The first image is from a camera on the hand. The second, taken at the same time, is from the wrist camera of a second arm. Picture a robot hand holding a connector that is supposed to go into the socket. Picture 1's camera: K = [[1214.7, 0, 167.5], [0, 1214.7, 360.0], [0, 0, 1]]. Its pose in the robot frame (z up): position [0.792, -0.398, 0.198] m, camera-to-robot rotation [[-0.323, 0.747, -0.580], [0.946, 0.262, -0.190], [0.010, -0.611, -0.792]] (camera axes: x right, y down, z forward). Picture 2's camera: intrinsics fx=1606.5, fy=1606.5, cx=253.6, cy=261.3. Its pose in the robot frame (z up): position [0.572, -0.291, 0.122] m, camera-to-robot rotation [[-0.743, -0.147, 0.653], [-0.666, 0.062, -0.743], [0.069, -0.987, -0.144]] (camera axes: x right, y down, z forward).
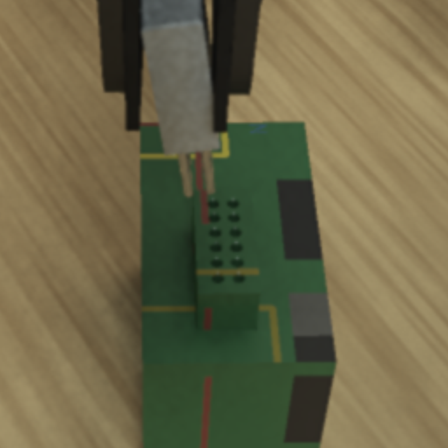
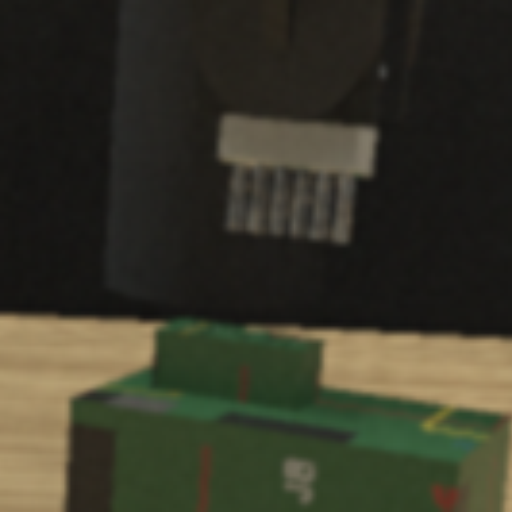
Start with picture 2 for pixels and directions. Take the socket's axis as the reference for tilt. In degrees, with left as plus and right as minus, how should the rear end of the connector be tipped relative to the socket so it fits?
+3°
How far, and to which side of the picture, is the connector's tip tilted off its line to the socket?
3° to the left
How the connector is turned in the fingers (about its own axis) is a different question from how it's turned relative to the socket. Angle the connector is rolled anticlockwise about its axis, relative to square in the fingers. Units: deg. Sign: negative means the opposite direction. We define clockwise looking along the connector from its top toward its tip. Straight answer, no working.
3
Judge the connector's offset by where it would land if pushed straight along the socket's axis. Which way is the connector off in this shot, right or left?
It's off to the right.
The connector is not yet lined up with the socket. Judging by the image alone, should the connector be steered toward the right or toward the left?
Toward the left
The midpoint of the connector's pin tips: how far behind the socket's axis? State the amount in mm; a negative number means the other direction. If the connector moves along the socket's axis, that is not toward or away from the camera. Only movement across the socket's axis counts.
2.3
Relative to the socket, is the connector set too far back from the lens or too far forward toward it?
Too far back from the lens, 2.3 mm.
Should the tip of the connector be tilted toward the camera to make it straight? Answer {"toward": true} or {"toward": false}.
{"toward": false}
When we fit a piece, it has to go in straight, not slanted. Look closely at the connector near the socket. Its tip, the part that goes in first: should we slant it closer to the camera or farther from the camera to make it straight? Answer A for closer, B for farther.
B
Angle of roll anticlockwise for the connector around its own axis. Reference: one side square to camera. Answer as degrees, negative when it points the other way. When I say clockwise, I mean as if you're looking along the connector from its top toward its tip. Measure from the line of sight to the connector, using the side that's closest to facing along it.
-20
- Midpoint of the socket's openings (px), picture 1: (225, 239)
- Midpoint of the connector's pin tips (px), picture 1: (197, 154)
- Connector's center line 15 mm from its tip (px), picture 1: (181, 53)
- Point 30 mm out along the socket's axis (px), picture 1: (239, 42)
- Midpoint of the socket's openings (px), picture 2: (239, 333)
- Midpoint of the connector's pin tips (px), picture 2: (286, 235)
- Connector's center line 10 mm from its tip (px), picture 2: (296, 147)
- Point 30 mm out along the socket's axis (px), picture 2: (258, 66)
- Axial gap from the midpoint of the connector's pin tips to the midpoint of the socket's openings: 11.2 mm
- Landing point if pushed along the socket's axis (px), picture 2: (279, 332)
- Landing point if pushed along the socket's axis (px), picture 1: (194, 220)
